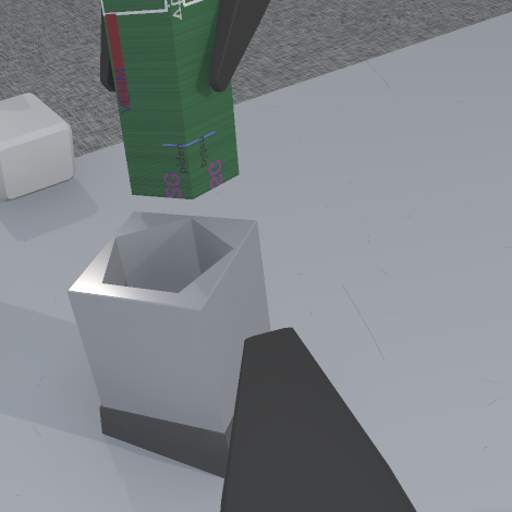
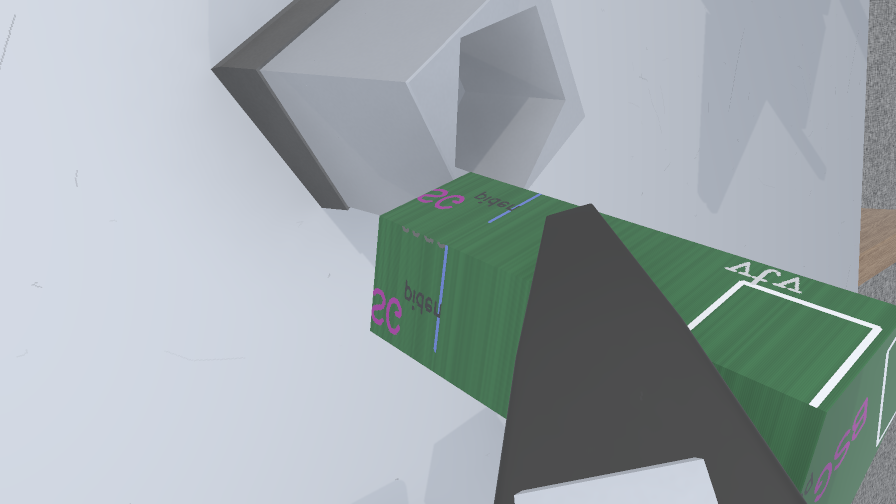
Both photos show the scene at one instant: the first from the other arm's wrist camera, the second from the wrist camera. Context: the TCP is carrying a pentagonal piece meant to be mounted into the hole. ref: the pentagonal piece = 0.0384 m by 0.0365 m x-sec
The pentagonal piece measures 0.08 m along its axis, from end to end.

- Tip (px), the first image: [182, 178]
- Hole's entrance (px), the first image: [163, 254]
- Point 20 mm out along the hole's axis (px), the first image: [152, 200]
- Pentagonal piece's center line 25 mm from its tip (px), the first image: [174, 110]
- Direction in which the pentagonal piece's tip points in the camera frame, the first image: [0.17, 0.86, 0.49]
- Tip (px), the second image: [438, 263]
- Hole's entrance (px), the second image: [510, 102]
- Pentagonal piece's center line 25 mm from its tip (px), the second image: [526, 305]
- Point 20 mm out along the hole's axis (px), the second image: [586, 109]
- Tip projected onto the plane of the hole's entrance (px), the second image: [423, 258]
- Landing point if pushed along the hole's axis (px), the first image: [184, 189]

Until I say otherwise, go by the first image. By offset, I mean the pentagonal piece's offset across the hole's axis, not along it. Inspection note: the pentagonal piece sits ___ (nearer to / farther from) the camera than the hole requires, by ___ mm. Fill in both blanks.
Farther from, 40 mm

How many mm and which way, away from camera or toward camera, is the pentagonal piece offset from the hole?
40 mm away from the camera.

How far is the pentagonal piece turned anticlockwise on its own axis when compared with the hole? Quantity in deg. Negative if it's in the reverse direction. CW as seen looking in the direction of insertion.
-2

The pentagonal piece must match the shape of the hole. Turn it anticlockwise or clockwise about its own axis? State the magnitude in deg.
2 degrees anticlockwise

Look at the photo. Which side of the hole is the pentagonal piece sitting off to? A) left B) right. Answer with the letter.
B

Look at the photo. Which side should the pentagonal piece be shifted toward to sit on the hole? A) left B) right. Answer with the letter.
A

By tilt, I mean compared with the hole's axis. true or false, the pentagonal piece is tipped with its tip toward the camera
true

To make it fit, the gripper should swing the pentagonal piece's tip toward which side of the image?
Right

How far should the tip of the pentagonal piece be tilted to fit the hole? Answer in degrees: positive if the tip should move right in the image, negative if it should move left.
+3°

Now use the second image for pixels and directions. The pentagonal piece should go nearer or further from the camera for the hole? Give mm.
Further, 19 mm.

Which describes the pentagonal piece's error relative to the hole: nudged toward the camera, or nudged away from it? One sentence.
It's nudged toward the camera.

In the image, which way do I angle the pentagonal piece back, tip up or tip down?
Tip down

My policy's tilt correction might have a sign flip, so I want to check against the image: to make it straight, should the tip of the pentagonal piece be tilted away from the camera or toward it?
The tip should be tilted toward the camera.
